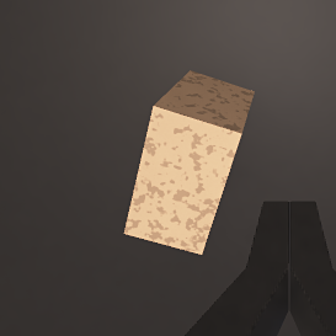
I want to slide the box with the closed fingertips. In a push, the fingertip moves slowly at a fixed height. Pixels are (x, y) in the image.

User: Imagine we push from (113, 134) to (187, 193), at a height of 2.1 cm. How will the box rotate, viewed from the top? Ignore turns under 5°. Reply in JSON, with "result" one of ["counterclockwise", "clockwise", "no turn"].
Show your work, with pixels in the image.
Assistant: In the image, it goes mostly right.
The center of mass is at (195, 155). Projected to the push's height, it's at (198, 150).
The push's line passes below the center of mass.
Pushing right, below the center of mass, turns it counterclockwise.
Answer: {"result": "counterclockwise"}
